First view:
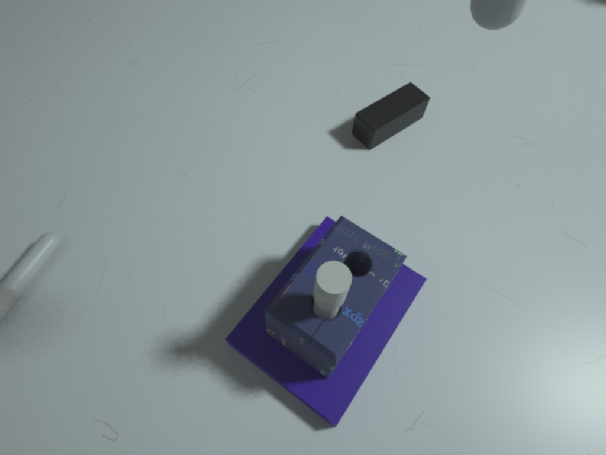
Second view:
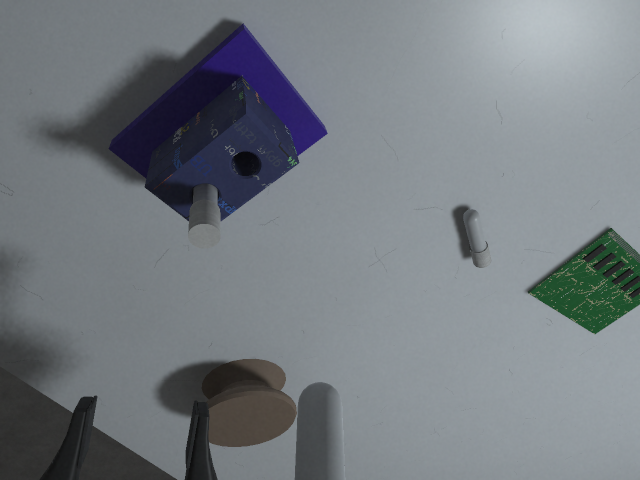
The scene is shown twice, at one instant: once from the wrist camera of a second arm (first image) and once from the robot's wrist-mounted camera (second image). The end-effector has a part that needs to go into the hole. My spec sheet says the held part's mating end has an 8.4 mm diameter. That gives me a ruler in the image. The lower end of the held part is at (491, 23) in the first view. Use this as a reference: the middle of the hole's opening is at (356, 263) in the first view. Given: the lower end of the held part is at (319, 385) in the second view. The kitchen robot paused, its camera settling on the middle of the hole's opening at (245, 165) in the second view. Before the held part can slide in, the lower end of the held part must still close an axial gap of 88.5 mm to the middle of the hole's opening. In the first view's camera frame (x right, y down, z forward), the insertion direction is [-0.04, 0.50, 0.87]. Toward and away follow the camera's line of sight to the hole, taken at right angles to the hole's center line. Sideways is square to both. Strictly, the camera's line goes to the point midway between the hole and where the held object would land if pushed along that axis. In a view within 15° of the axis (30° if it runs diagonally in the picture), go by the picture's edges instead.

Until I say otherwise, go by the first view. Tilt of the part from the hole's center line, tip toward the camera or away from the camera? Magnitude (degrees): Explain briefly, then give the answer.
If it were straight, the part would be seen about 60° from end-on
It's seen about 53° from end-on
Its back end leans 60 - 53 = 7° toward the camera, so its tip points away from the camera
So: 7 degrees away
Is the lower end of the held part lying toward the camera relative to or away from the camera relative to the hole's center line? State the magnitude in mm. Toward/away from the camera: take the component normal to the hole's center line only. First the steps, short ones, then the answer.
The first view: tip at (491, 23), hole at (356, 263)
The second view: tip at (319, 385), hole at (245, 165)
Let g be the gap along the axis, d the offset away from the first view's camera, and s the offset to the right in the first view
s ≈ 6.9 mm
In the first view it looks 45.9 mm out along the axis: 0.45 g + 0.89 d - 0.05 s = 45.9
In the second view it looks 43.6 mm out along the axis: 0.5 g - 0.64 d + 0.59 s = 43.6
Solving: g = 88.4 mm, d = 7.3 mm
So: 7.3 mm away
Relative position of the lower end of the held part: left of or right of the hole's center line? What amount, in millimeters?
6.9 mm right
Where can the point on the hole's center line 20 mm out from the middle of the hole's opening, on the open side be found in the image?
(367, 235)
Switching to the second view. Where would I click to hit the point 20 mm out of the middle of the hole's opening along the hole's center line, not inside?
(248, 197)
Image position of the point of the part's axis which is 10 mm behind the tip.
(319, 436)
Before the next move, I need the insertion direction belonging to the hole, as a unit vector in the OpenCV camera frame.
[-0.18, -0.63, 0.75]
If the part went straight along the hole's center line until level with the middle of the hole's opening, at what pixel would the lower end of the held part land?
(273, 161)
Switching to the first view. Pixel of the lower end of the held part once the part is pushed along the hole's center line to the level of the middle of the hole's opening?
(381, 254)
